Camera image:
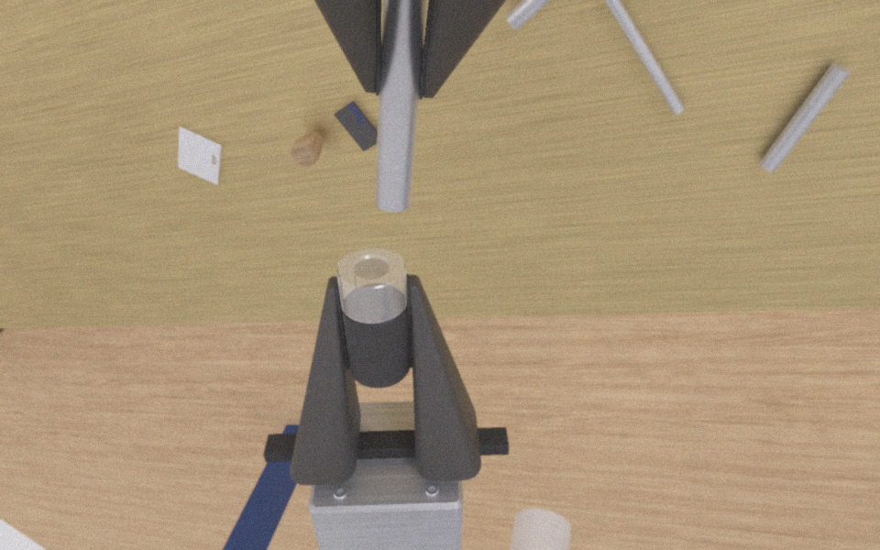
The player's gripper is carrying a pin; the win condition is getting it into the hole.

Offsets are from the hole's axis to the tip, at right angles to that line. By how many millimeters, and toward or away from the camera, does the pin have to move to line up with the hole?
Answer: 6.0 mm toward the camera.

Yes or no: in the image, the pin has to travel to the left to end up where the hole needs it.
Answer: Yes

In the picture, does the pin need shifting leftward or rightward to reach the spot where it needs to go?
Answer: It needs shifting leftward.

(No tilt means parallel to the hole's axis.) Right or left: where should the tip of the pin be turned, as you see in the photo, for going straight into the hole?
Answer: right

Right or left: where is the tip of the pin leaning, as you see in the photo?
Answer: left
